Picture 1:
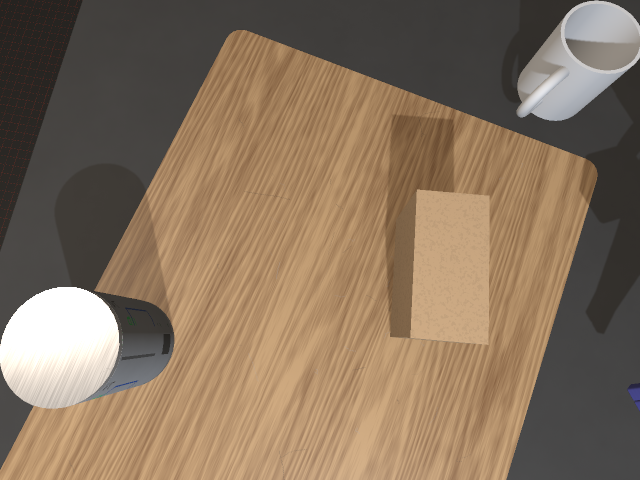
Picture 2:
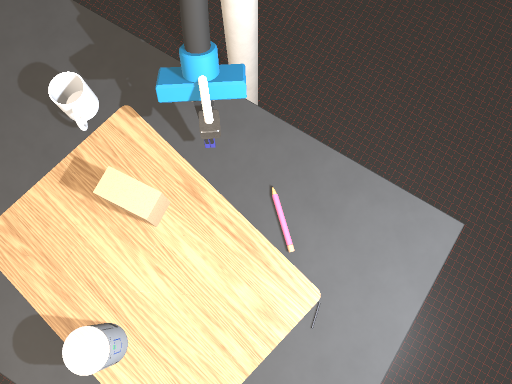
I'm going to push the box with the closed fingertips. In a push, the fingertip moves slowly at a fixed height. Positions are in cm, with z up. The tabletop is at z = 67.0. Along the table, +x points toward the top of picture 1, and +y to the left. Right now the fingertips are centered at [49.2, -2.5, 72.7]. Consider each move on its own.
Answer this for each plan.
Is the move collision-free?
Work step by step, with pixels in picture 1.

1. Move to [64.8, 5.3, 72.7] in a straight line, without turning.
Path of the gripper's tip: [635, 398] to [510, 194]
Height above the table: 5.7 cm to 5.7 cm
Nothing is in the way.
Answer: Yes

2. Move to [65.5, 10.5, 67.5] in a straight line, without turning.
Path of the gripper's tip: [635, 398] to [429, 204]
Height above the table: 5.7 cm to 0.5 cm
After 16.7 cm, a finger hits the box at [460, 231].
Answer: No

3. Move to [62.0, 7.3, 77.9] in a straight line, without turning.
Path of the gripper's tip: [635, 398] to [517, 209]
Height above the table: 5.7 cm to 10.9 cm
Nothing is in the way.
Answer: Yes

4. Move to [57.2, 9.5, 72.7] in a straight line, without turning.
Path of the gripper's tip: [635, 398] to [464, 288]
Height above the table: 5.7 cm to 5.7 cm
After 12.8 cm, a finger hits the box at [475, 291].
Answer: No

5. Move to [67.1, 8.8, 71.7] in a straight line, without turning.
Path of the gripper's tip: [635, 398] to [461, 170]
Height above the table: 5.7 cm to 4.7 cm
Nothing is in the way.
Answer: Yes
